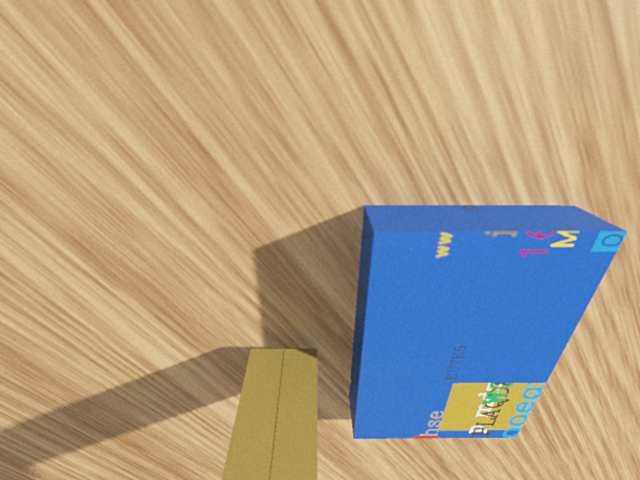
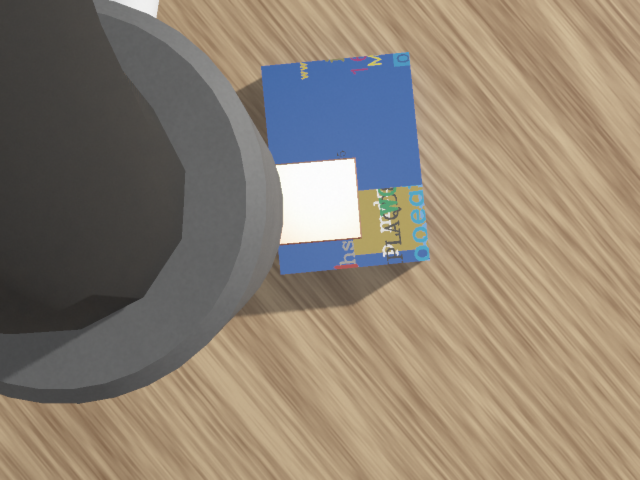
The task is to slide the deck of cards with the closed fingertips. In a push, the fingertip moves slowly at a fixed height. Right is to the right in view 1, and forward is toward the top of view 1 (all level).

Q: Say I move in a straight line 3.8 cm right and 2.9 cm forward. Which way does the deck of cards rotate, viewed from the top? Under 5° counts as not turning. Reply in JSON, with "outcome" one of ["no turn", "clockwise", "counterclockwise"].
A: {"outcome": "clockwise"}

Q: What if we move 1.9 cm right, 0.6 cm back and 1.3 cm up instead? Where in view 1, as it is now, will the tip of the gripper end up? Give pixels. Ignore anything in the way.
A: (340, 406)
